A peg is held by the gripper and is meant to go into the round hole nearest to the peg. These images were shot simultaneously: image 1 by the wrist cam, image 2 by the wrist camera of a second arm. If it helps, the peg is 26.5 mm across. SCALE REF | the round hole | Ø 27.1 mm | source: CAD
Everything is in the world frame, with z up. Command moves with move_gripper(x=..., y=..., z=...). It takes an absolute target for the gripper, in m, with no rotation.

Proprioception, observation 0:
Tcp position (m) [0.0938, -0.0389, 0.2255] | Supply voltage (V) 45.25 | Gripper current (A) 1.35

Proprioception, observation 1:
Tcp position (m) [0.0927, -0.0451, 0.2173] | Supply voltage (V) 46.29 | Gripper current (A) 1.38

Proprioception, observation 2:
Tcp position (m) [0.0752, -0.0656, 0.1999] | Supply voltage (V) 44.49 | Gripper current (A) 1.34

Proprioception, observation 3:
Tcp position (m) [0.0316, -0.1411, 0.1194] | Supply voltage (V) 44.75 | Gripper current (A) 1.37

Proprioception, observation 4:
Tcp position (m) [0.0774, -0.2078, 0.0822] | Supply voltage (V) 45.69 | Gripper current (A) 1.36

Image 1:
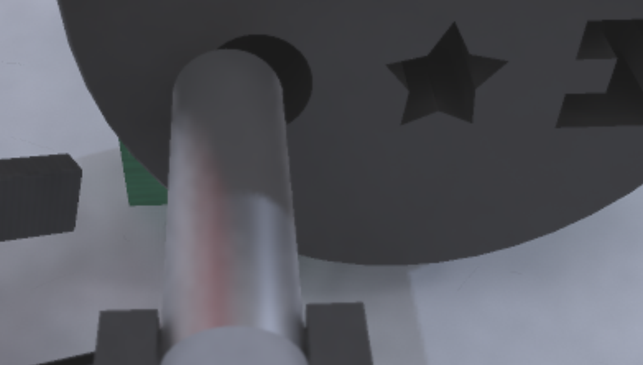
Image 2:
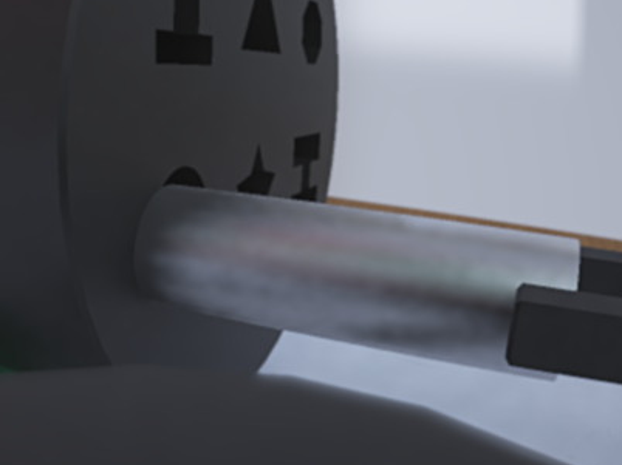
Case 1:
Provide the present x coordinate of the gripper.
0.0774
